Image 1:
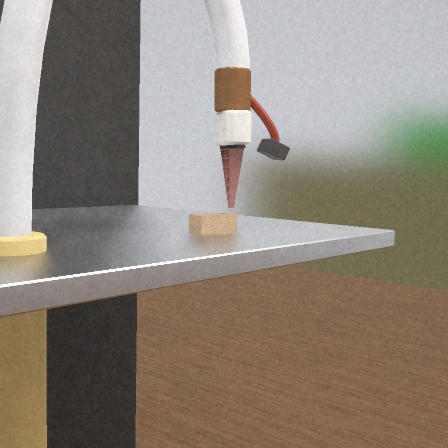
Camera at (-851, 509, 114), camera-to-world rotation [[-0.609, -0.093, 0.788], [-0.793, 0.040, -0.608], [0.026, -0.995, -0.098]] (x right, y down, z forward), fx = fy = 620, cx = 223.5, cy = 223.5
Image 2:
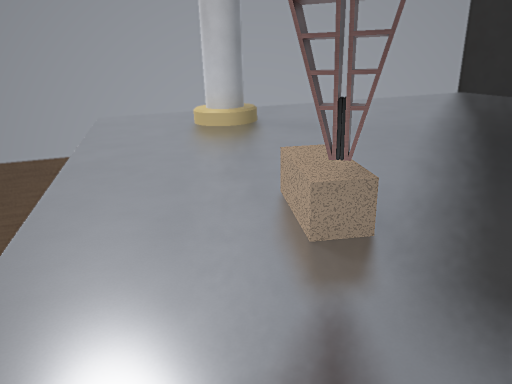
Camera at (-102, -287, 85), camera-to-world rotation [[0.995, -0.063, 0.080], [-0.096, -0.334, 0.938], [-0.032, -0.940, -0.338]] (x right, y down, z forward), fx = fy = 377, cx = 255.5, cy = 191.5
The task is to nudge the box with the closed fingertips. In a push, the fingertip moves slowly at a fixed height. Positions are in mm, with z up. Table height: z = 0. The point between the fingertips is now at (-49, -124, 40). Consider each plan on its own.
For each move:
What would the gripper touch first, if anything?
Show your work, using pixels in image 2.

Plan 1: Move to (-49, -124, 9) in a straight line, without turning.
Path of the gripper's tip: (340, 158) to (337, 221)
Height above the table: 40 mm to 9 mm
After 10 mm, a finger hits the box at (339, 177).
Answer: The box

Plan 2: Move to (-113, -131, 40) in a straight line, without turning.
Path of the gripper's tip: (340, 158) to (198, 170)
Height above the table: 40 mm to 40 mm
Nothing is in the way.
Answer: Nothing

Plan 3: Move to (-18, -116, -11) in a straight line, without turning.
Path of the gripper's tip: (340, 158) to (386, 244)
Height above the table: 40 mm to -11 mm
After 12 mm, a finger hits the box at (350, 175).
Answer: The box
